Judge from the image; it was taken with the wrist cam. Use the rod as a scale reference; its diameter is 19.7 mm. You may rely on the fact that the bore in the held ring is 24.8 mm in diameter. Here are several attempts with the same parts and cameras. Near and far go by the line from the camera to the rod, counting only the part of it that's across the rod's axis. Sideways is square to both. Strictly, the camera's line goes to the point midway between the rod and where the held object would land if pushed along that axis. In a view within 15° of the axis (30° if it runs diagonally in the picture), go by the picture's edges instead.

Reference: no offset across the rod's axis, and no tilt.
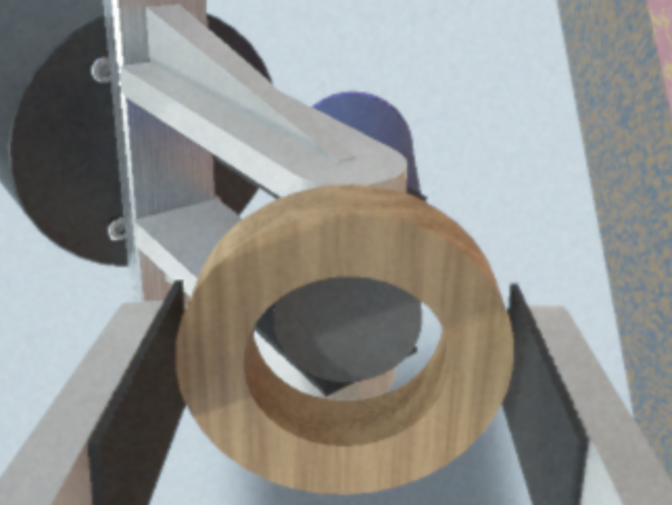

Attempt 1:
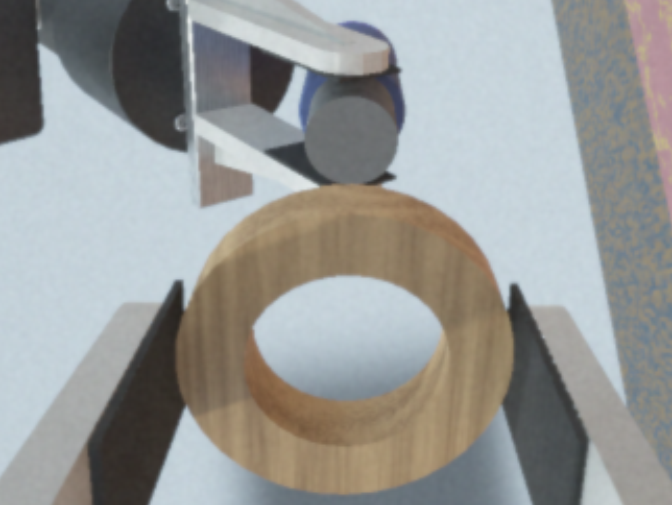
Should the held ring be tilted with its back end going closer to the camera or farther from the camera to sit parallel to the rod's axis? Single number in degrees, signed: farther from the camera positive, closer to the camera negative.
-0.1
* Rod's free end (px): (351, 141)
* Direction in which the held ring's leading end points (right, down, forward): [-0.07, -0.36, 0.93]

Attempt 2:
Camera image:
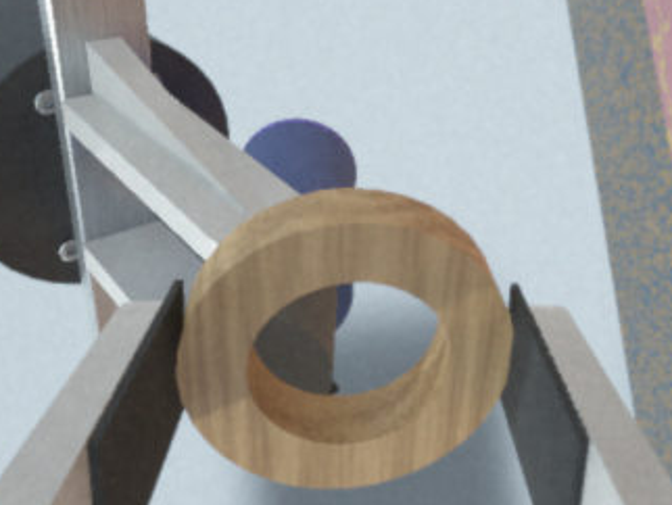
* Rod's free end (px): (262, 375)
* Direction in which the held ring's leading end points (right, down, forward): [-0.16, -0.42, 0.89]

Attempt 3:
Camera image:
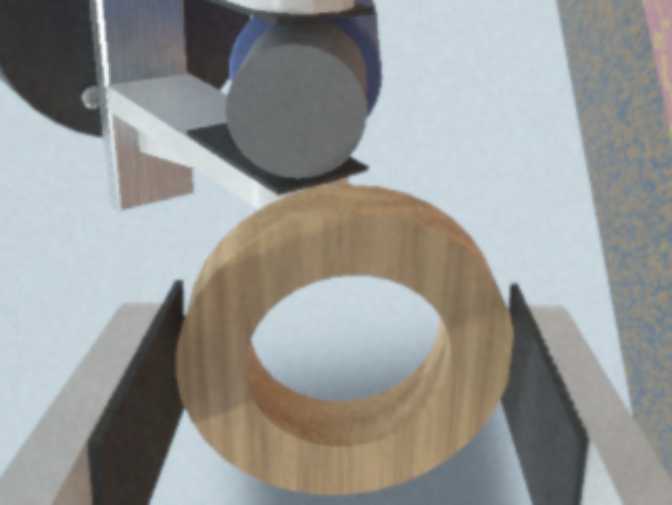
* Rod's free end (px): (296, 113)
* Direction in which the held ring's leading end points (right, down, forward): [-0.14, -0.36, 0.92]

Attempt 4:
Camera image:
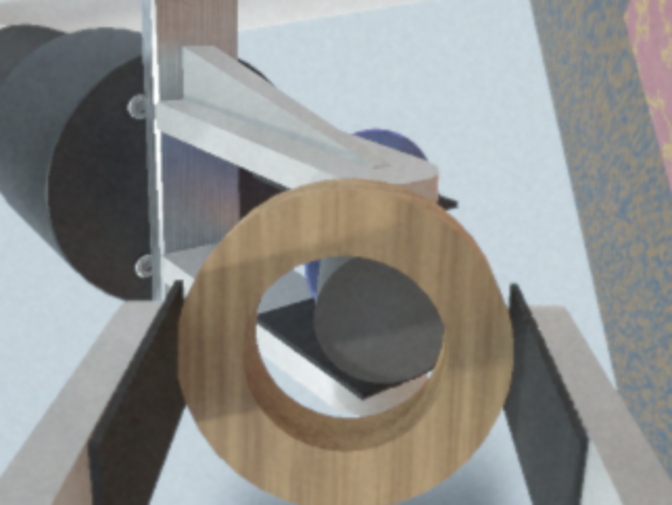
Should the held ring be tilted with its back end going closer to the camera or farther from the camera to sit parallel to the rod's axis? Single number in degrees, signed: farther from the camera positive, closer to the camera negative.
6.0
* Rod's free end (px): (386, 318)
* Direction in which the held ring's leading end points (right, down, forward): [-0.02, -0.13, 0.99]

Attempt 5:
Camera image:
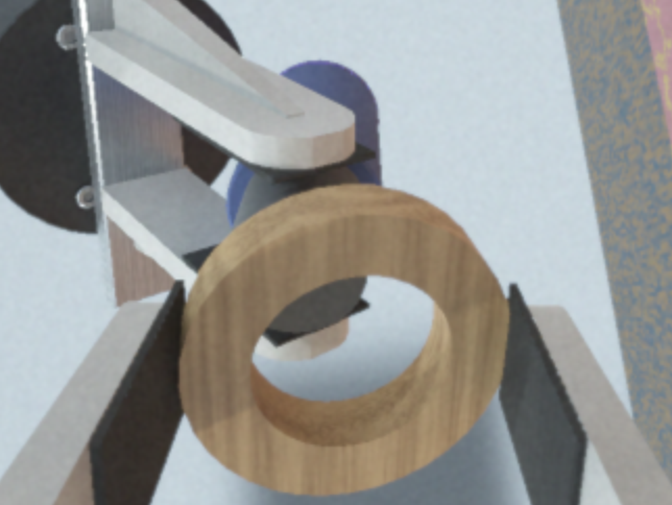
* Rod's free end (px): (295, 271)
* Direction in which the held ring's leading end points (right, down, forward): [-0.26, -0.37, 0.89]

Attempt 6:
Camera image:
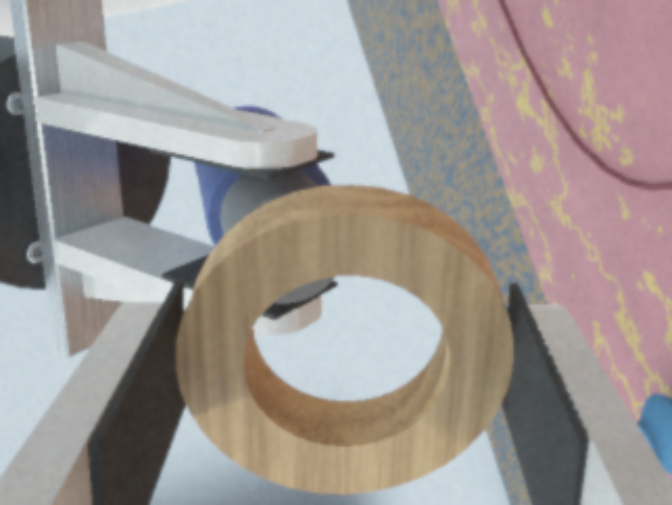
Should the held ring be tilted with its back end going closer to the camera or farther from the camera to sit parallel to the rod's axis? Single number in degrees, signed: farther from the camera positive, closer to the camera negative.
-0.8
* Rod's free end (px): (289, 249)
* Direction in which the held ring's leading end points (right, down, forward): [-0.07, -0.36, 0.93]

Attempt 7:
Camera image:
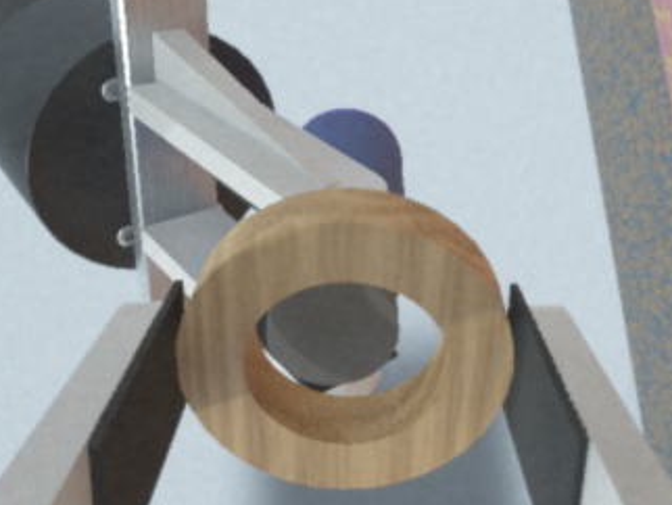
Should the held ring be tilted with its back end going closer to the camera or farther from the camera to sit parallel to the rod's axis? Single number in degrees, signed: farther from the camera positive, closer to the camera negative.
-2.1
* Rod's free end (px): (333, 331)
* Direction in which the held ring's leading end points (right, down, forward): [-0.04, -0.41, 0.91]
